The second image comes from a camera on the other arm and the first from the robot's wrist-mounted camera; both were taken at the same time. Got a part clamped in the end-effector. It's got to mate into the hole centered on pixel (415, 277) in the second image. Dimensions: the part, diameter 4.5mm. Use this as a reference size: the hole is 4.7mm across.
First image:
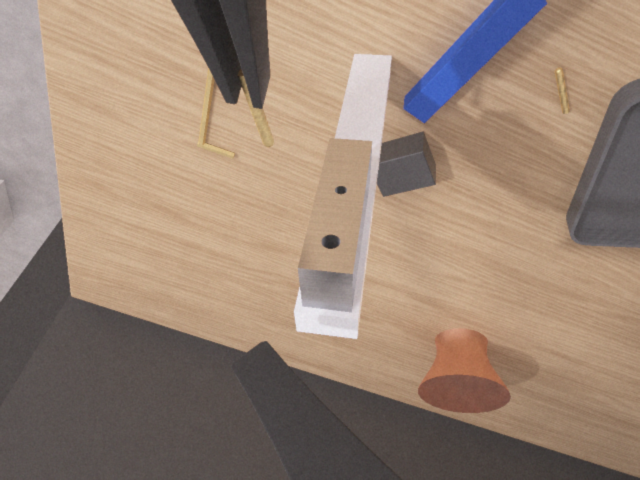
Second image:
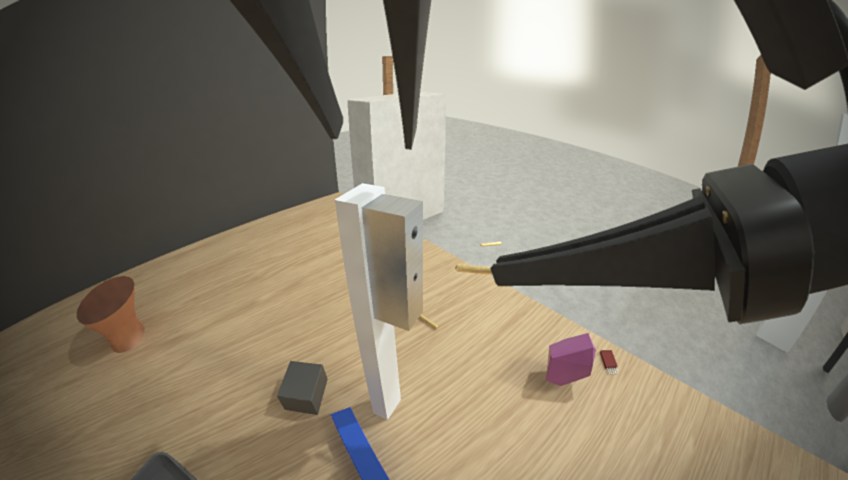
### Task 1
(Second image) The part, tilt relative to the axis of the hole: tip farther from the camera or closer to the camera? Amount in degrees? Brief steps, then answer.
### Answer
If it were straight, the part would be seen about 75° from end-on
It's seen about 78° from end-on
Its rear end leans 78 - 75 = 3° farther from the camera, so its tip points closer to the camera
So: Closer, 3°

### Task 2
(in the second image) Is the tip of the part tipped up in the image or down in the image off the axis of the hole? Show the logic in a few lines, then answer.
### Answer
Tip at (455, 267)
20 mm back along its center line: (489, 270)
If it were straight, that would be at (487, 276)
The difference has a component of 5.7 px up in the image
At about 1.74 px/mm, that's 5.7 / 1.74 = 3.3 mm
Its rear end leans asin(3.3 / 20) = 9° that way, so its tip points down in the image
So: Down

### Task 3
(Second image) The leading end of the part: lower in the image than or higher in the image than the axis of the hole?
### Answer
Higher

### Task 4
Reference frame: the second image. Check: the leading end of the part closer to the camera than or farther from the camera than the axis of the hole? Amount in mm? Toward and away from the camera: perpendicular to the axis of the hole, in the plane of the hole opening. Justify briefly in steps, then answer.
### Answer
The second image: tip at (455, 267), hole at (415, 277)
The first image: tip at (269, 145), hole at (340, 190)
Let g be the gap along the axis, d the offset away from the second image's camera, and s the offset downward in the second image
s ≈ -10.8 mm
In the second image it looks 21.0 mm out along the axis: 0.93 g + 0.37 d + 0.01 s = 21.0
In the first image it looks -27.2 mm across the axis (right is positive): -0.69 d + 0.72 s = -27.2
Solving: g = 11.5 mm, d = 28.2 mm
So: Farther, 28.2 mm

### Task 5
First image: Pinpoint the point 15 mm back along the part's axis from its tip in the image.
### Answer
(258, 114)

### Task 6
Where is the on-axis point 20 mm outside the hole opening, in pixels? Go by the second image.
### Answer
(451, 287)

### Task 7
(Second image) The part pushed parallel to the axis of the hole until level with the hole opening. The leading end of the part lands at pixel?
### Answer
(437, 263)

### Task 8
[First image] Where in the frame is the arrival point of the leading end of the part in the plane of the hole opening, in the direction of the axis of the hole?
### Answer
(273, 169)
